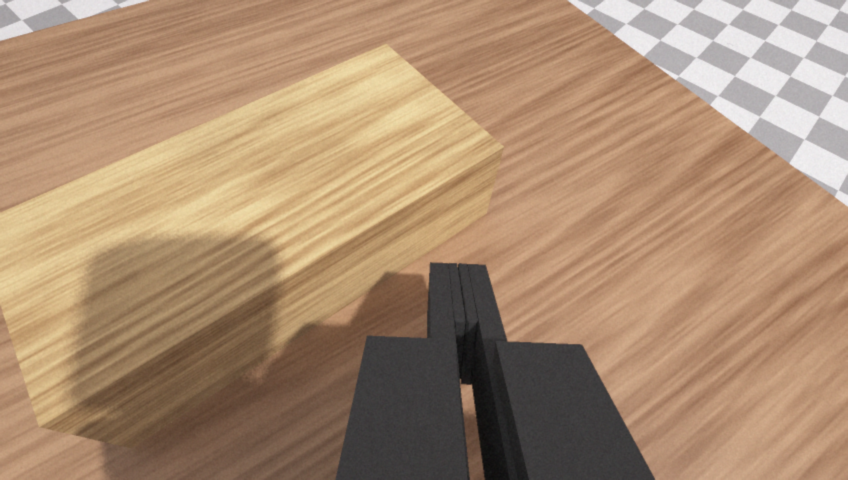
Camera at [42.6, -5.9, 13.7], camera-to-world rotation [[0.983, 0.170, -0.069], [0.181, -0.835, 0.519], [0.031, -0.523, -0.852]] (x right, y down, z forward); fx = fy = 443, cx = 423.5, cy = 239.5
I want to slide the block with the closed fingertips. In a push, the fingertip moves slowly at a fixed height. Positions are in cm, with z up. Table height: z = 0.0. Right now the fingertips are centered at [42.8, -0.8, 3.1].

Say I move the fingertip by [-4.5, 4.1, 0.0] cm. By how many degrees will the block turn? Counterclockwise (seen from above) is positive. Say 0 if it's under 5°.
27

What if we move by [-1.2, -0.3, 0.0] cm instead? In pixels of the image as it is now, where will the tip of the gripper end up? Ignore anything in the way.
[409, 293]

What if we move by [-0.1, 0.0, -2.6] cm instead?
[444, 325]

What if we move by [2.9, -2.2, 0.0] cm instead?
[563, 395]
